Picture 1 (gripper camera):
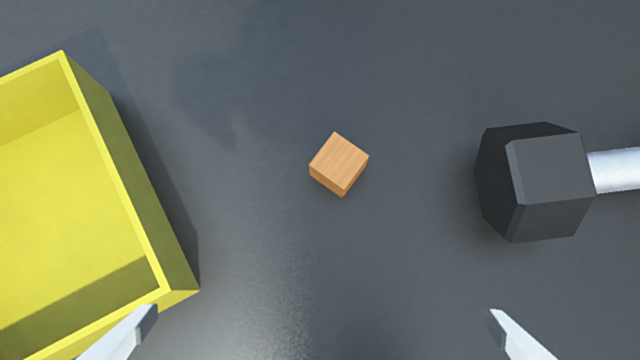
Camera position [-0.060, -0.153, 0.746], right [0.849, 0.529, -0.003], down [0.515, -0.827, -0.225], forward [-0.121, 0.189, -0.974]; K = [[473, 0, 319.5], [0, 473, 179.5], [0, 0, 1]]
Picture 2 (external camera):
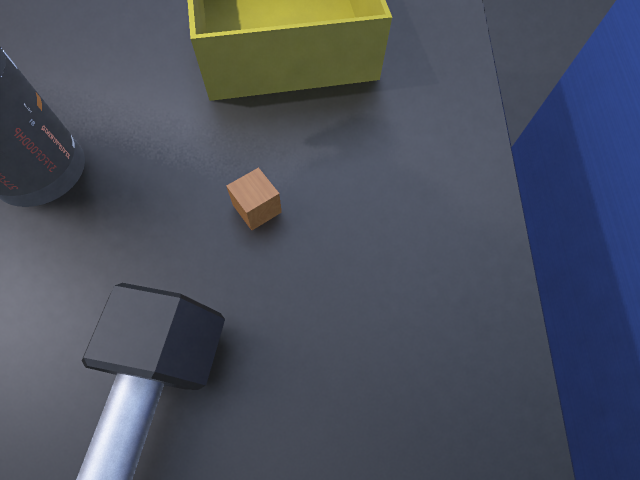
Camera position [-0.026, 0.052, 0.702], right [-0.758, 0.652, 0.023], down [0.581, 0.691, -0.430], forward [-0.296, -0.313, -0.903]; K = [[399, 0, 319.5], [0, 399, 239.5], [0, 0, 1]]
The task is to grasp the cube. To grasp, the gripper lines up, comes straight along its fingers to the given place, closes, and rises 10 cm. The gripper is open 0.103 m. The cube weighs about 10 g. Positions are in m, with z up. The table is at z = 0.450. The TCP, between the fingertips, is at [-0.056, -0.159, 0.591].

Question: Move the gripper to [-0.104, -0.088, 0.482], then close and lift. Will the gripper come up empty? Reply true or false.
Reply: true

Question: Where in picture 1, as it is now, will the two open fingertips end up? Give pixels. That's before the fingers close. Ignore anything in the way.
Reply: [226, 150] and [404, 152]

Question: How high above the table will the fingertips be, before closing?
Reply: 0.032 m

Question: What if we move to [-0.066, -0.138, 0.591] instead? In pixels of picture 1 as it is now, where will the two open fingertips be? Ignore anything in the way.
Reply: [171, 236] and [486, 241]

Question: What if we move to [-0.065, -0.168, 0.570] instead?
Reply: [142, 314] and [429, 319]
